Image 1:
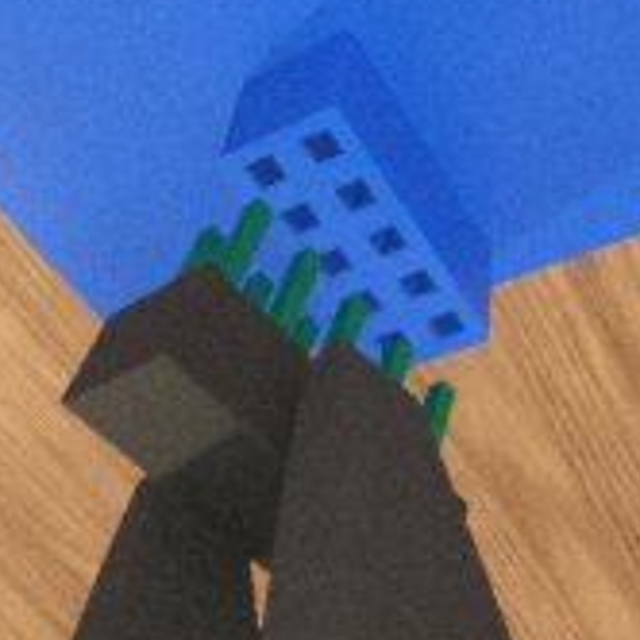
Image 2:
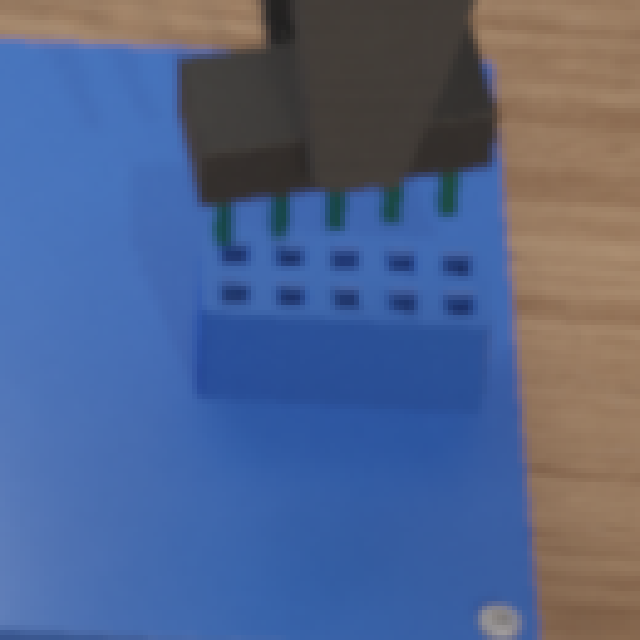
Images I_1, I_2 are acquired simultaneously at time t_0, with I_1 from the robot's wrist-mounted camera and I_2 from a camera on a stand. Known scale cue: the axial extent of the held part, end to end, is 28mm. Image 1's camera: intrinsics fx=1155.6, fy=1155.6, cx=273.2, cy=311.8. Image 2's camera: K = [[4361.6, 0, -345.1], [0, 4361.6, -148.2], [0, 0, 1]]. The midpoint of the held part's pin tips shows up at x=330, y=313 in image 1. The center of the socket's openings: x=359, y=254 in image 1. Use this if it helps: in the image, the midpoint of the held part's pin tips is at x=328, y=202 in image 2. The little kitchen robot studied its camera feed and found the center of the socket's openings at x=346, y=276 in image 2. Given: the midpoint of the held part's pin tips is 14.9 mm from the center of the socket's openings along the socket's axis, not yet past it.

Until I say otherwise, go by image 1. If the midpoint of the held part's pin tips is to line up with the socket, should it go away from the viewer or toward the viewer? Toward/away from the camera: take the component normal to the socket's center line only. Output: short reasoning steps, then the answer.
Image 1: leading end at x=330, y=313, socket at x=359, y=254
Image 2: leading end at x=328, y=202, socket at x=346, y=276
Let g be the gap along the axis, d the offset away from image 1's camera, and s the offset to the right in image 1
s ≈ -2.4 mm
In image 1 it looks 7.3 mm out along the axis: 0.65 g + 0.76 d + 0.01 s = 7.3
In image 2 it looks 10.2 mm out along the axis: 0.71 g - 0.36 d + 0.6 s = 10.2
Solving: g = 14.8 mm, d = -3.1 mm
Answer: away
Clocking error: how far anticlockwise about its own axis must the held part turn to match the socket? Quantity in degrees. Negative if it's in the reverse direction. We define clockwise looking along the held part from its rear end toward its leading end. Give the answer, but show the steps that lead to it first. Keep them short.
Across its leading end, its midline runs from x=229, y=214 to x=423, y=404
Matched to the socket, that would run from x=251, y=205 to x=401, y=409
So it's rolled about 11° anticlockwise
Answer: -11
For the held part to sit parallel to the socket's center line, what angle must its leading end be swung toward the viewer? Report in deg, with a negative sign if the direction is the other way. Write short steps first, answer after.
Leading end at x=330, y=313
20 mm back along its center line: x=277, y=446
If it were straight, that would be at x=309, y=443
The difference has a component of 9.9 px away from the viewer
At about 6.17 px/mm, that's 9.9 / 6.17 = 1.6 mm
Its rear end leans asin(1.6 / 20) = 5° that way, so its leading end points toward the viewer
Answer: -5
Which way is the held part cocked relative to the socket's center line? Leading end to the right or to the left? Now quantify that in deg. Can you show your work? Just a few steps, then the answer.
Leading end at x=330, y=313
20 mm back along its center line: x=277, y=446
If it were straight, that would be at x=309, y=443
The difference has a component of 31.3 px to the left
At about 9.54 px/mm, that's 31.3 / 9.54 = 3.3 mm
Its rear end leans asin(3.3 / 20) = 9° that way, so its leading end points to the right
Answer: 9° right
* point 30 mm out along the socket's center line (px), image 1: x=334, y=430
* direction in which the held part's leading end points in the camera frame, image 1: [0.31, -0.70, 0.64]
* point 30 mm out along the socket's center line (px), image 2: x=363, y=125
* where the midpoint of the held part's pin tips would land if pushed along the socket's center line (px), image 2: x=320, y=276
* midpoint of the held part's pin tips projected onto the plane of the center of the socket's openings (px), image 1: x=344, y=233
